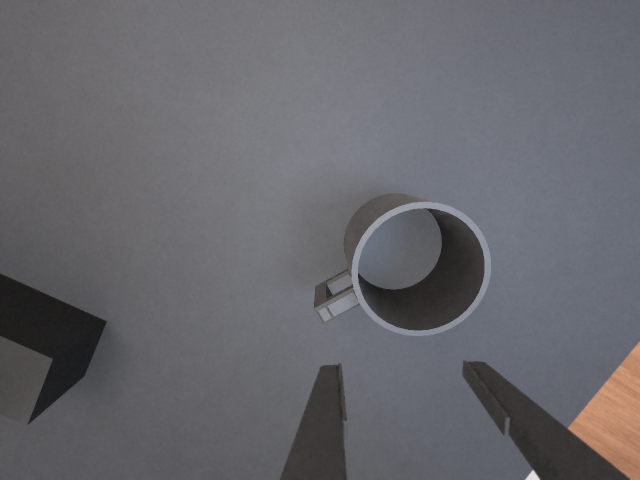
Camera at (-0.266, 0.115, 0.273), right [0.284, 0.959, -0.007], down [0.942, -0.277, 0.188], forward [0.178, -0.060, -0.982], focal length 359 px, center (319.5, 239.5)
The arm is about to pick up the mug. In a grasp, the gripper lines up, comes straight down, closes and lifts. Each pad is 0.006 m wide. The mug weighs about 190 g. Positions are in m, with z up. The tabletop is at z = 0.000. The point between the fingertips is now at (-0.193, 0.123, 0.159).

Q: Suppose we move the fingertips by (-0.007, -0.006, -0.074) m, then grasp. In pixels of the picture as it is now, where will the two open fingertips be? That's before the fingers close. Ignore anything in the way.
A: (321, 288) and (397, 285)

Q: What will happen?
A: The fingers miss it, and close on air.
